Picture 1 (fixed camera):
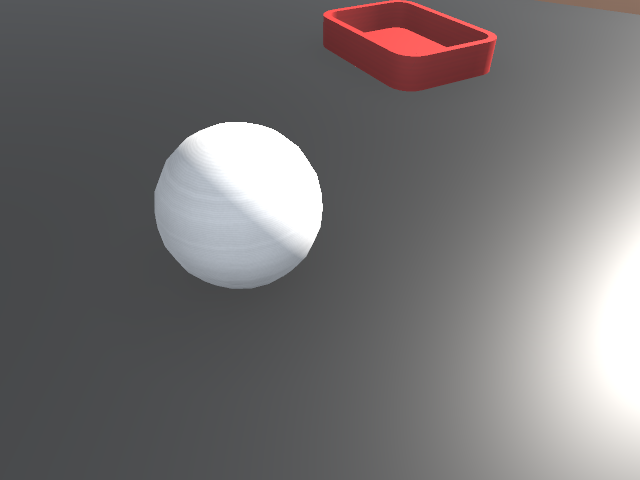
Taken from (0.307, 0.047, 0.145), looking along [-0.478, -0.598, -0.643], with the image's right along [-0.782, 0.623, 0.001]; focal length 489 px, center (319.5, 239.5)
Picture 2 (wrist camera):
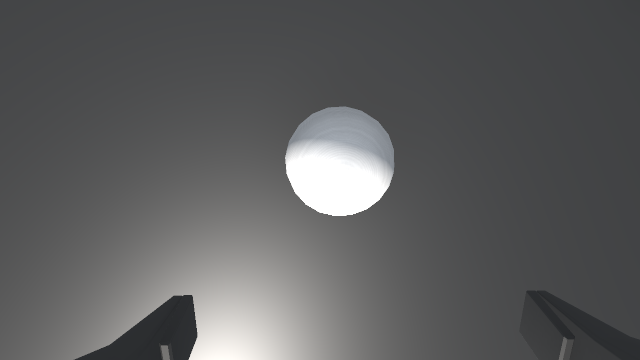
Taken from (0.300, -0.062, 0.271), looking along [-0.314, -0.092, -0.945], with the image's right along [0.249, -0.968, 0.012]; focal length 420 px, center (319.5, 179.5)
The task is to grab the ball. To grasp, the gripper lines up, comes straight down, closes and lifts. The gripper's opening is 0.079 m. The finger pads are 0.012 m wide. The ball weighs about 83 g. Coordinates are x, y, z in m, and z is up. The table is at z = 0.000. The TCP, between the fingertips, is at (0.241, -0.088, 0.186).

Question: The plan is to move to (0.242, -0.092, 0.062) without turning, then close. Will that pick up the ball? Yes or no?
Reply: No

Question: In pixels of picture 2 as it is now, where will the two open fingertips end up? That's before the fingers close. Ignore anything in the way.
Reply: (266, 164) and (418, 163)

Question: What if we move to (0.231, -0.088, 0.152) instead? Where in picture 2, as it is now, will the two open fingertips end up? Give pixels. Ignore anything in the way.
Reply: (218, 274) and (460, 271)

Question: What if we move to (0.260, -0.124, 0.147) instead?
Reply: (348, 214) and (591, 211)

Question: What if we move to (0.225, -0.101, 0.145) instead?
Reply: (257, 286) and (484, 283)
